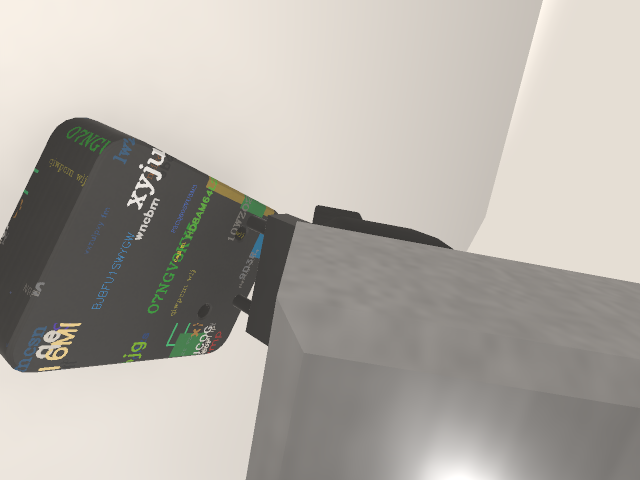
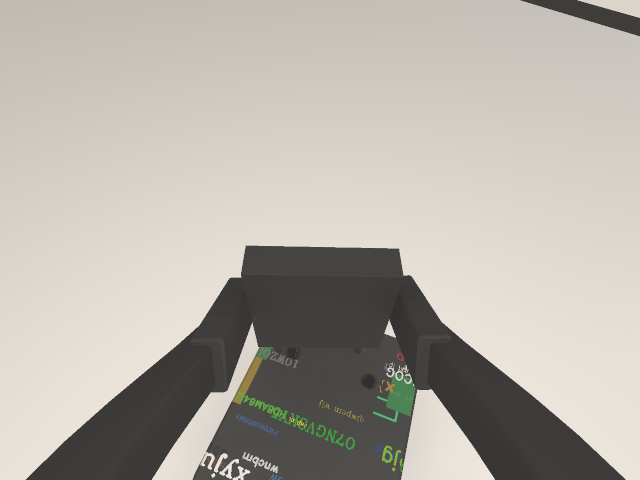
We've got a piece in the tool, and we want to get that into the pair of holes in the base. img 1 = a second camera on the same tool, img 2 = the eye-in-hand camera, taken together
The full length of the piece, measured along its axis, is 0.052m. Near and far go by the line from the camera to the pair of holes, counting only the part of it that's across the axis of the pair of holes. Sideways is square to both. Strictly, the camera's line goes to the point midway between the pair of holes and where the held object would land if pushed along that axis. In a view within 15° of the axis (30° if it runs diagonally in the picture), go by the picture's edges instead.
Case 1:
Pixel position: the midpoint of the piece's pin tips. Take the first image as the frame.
(243, 261)
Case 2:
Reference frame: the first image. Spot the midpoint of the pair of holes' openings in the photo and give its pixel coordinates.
(223, 272)
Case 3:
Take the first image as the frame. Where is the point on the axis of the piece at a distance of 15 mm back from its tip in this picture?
(276, 278)
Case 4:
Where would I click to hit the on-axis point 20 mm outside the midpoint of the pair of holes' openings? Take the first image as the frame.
(268, 300)
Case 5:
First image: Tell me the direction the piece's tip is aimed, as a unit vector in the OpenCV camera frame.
[-0.80, -0.33, 0.50]
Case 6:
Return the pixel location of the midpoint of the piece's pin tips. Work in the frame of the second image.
(318, 348)
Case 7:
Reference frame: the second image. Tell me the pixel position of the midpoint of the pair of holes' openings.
(330, 365)
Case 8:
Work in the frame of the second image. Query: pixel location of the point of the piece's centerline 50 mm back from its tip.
(322, 265)
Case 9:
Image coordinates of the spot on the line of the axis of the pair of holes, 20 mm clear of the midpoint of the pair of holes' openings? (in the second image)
(336, 338)
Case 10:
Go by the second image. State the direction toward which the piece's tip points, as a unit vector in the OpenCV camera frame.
[-0.02, 0.64, 0.77]
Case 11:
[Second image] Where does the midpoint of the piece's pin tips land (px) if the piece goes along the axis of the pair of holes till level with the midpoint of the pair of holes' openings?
(317, 351)
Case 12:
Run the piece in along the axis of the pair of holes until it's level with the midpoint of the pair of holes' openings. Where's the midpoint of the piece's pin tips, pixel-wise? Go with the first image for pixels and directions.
(236, 258)
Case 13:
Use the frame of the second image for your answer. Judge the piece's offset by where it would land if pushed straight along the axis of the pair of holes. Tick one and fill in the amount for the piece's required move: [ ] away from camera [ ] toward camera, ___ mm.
Toward camera, 4 mm
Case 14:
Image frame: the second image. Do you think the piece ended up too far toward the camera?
No
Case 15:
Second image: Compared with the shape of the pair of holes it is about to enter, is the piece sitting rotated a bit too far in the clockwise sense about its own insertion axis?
No
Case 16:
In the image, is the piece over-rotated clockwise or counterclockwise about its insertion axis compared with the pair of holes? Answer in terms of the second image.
counterclockwise
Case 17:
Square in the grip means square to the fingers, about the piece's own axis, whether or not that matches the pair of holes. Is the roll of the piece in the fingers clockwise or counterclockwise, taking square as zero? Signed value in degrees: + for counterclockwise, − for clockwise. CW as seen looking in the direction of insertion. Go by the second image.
-1
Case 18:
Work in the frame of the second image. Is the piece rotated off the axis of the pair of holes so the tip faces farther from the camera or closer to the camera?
farther
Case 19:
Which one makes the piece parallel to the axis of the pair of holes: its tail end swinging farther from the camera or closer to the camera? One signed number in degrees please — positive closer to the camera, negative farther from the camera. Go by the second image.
-3
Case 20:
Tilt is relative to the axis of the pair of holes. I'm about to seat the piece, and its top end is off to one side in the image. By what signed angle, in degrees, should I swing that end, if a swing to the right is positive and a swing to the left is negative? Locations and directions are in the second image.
3°
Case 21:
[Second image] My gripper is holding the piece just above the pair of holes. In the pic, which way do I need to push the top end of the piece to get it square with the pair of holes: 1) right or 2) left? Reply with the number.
1
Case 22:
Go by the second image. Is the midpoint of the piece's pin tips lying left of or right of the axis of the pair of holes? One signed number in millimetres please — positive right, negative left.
-5
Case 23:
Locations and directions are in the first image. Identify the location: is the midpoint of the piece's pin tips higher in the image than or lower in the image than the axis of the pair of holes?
higher
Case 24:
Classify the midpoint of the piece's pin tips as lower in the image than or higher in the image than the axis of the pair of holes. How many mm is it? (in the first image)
higher, 6 mm
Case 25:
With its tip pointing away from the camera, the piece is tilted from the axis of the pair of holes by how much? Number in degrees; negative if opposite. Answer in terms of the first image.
+4
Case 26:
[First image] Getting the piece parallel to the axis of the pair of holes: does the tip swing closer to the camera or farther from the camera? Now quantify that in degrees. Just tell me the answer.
closer, 4 degrees
